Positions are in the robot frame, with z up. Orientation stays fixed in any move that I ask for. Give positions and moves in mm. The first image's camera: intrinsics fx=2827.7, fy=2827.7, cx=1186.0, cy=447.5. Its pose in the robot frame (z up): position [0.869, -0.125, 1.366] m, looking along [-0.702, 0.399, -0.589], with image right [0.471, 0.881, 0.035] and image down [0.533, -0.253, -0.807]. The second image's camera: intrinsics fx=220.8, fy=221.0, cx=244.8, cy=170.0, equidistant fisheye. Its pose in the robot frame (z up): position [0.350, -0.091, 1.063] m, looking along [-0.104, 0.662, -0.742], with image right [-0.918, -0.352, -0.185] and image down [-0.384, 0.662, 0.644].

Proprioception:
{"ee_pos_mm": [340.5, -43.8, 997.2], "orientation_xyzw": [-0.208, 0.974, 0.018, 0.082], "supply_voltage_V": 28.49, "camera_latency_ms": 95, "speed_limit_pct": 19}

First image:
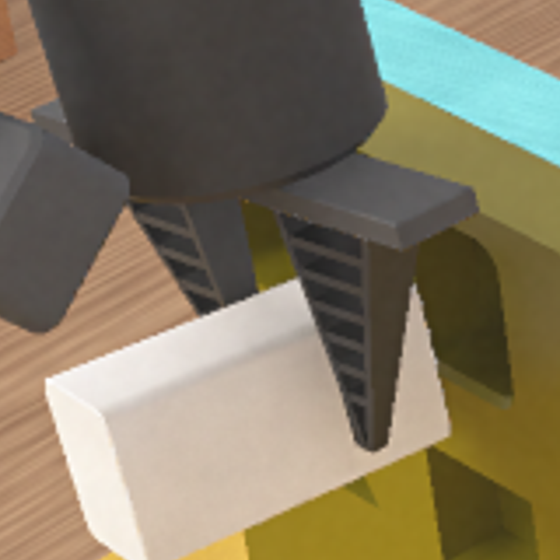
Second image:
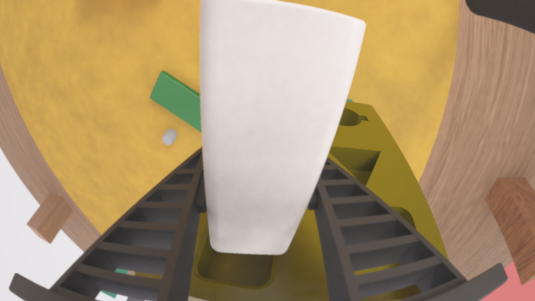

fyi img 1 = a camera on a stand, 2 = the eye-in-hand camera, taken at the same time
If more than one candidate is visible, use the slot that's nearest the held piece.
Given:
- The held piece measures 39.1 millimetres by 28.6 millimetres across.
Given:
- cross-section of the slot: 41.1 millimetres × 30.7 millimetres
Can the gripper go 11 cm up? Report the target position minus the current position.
[0.0, 0.0, 110.0]
